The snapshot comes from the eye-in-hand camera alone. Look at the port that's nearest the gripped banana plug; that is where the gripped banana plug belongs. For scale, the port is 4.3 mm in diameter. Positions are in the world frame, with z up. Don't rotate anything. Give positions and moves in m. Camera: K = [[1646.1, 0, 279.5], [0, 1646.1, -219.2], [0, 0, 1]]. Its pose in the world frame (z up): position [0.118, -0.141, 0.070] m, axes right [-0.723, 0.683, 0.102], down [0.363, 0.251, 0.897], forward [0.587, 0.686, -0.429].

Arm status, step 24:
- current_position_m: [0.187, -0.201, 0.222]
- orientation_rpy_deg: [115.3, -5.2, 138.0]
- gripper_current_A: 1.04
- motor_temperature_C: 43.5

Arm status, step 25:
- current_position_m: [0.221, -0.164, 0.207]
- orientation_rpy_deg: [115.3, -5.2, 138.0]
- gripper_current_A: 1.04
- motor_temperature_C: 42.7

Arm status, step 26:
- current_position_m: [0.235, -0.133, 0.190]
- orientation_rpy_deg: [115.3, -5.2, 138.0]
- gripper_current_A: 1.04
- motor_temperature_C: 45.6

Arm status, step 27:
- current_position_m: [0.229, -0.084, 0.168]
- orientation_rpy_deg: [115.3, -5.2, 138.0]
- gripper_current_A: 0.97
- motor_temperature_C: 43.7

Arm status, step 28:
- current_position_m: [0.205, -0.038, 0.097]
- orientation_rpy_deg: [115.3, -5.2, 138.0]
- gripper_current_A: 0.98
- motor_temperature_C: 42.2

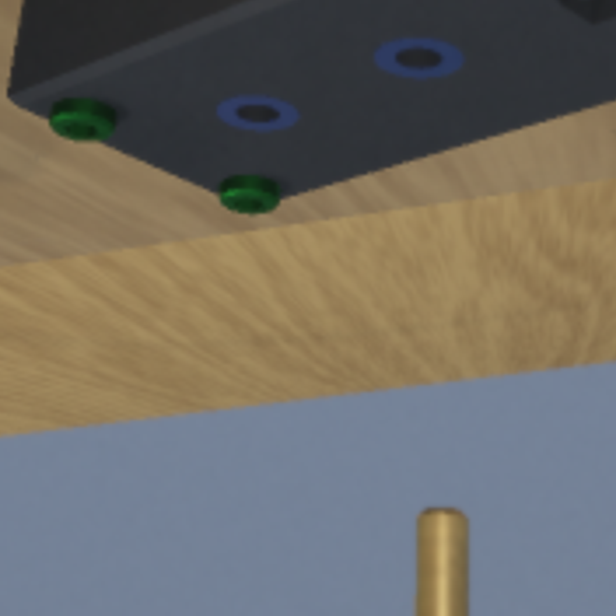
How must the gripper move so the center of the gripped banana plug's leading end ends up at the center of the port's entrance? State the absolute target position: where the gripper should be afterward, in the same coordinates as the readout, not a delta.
[0.206, -0.032, 0.060]
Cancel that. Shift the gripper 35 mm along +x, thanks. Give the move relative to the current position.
[0.035, 0.000, 0.000]
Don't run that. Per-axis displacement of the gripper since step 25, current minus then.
[-0.016, 0.126, -0.110]
